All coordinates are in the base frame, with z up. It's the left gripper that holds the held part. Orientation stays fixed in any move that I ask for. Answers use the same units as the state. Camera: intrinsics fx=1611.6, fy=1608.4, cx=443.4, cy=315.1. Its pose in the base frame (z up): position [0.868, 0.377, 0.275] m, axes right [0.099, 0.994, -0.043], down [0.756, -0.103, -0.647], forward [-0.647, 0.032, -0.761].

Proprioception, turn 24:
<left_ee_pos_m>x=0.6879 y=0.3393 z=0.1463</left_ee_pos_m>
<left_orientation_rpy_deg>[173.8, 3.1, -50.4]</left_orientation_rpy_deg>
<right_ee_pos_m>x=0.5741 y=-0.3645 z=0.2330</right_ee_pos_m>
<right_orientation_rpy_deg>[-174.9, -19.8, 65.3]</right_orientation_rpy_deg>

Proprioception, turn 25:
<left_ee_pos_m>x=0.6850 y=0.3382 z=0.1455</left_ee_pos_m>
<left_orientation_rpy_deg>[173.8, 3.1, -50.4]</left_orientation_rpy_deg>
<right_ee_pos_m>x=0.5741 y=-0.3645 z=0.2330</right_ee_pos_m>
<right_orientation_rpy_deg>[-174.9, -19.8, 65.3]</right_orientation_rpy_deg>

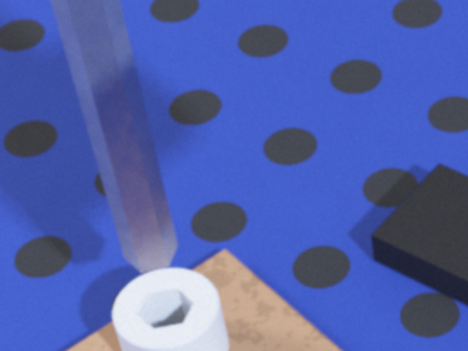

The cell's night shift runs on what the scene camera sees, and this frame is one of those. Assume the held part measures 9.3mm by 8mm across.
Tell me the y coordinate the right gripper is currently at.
-0.3645
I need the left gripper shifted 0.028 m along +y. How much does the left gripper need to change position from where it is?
x=0.0000 y=0.0280 z=0.0000
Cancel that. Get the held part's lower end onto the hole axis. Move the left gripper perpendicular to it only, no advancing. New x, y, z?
x=0.6850 y=0.3382 z=0.1455
